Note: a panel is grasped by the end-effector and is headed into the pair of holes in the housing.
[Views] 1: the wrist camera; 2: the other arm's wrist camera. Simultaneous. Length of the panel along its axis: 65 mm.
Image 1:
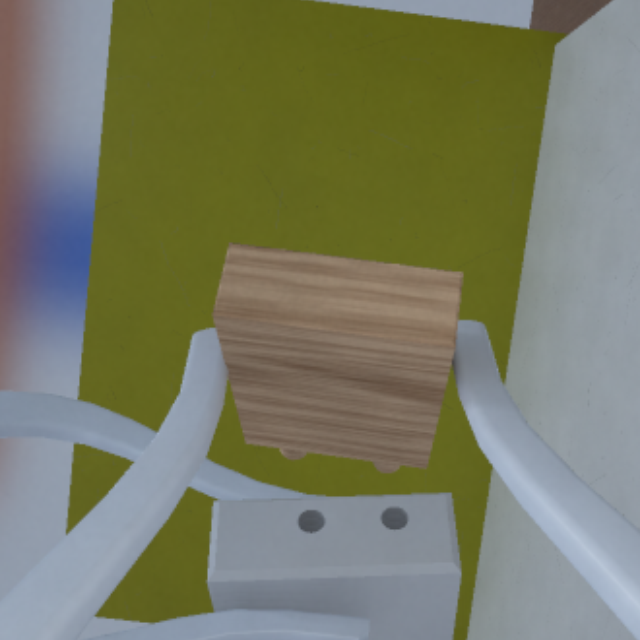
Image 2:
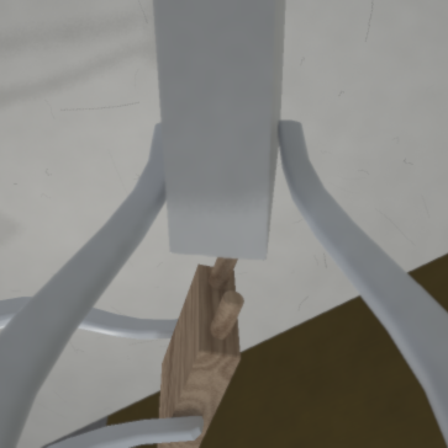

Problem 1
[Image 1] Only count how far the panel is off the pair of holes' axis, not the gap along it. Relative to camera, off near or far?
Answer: Near
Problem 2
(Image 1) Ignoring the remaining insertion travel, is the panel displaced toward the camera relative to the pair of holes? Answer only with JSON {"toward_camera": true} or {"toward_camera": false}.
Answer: {"toward_camera": true}
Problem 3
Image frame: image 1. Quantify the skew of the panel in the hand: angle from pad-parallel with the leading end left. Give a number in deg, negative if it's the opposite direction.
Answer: 1
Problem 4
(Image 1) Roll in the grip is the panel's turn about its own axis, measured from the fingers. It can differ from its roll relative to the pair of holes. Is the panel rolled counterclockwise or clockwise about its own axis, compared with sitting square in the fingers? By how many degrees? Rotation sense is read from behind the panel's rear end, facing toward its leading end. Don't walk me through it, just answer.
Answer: 10° clockwise
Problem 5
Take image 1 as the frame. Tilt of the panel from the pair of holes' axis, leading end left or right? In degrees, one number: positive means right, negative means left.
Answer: -1
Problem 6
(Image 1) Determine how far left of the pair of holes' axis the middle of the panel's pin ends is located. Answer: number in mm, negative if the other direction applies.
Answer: 2.1
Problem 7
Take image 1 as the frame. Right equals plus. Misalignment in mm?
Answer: -2.1 mm
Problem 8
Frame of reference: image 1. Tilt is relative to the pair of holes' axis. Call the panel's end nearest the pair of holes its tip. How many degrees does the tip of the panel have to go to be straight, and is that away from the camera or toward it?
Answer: 17°, toward the camera
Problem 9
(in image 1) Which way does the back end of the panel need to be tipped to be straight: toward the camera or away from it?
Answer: The back end needs to be tipped away from the camera.
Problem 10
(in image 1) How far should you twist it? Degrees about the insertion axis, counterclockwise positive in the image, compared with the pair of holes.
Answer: +10
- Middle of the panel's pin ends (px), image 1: (340, 453)
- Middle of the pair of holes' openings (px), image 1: (353, 519)
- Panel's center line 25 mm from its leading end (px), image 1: (340, 404)
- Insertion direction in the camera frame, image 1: [0.02, 0.68, 0.73]
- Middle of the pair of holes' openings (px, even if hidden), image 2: (246, 182)
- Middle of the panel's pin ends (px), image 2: (232, 272)
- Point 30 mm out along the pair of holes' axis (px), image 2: (244, 271)
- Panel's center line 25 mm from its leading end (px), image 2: (208, 330)
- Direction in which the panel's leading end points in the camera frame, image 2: [0.29, -0.80, -0.52]
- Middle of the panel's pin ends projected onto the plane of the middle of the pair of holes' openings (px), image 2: (232, 186)
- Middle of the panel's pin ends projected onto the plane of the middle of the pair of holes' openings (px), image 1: (343, 532)
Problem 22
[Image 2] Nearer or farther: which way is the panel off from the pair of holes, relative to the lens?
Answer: Nearer
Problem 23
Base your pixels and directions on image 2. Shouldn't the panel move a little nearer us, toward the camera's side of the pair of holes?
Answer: No
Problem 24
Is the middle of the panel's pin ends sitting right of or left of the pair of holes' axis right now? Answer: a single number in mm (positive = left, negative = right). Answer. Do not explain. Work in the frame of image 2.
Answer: 3.5
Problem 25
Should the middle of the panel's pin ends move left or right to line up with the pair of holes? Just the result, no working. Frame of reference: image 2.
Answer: Right
